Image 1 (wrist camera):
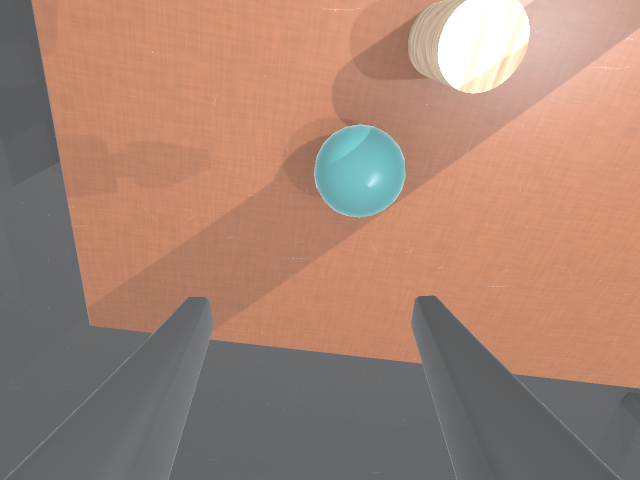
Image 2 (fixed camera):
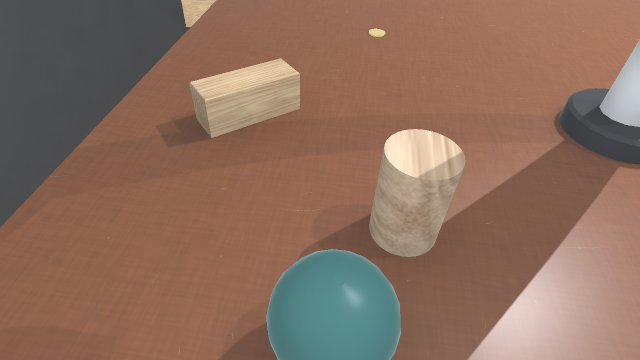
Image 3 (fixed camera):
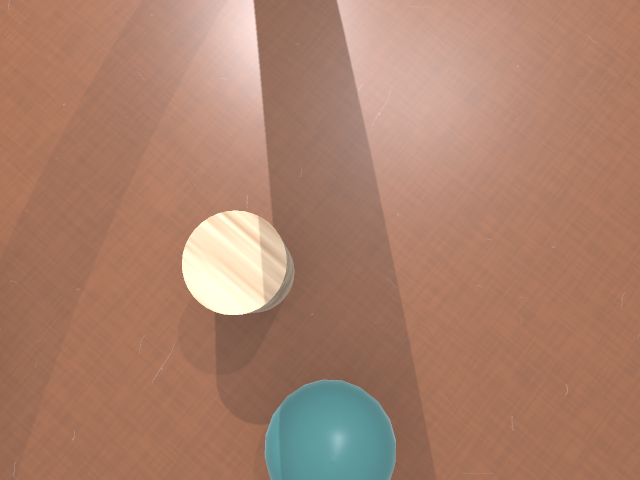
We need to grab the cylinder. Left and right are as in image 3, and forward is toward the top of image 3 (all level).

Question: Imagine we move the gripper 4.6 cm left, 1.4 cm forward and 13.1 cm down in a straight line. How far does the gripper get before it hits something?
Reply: All the way
